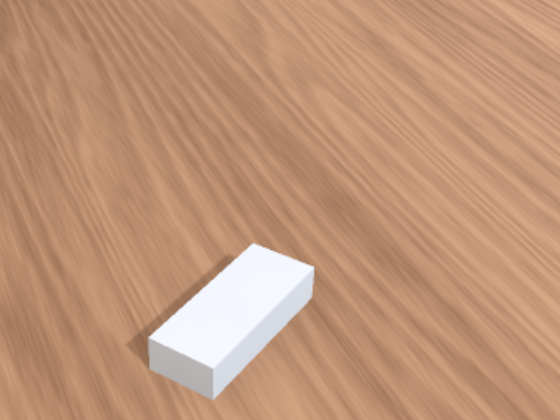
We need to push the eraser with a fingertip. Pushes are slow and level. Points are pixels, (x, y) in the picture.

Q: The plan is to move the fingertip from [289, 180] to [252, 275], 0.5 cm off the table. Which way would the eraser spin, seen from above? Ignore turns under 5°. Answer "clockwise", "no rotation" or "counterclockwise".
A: no rotation
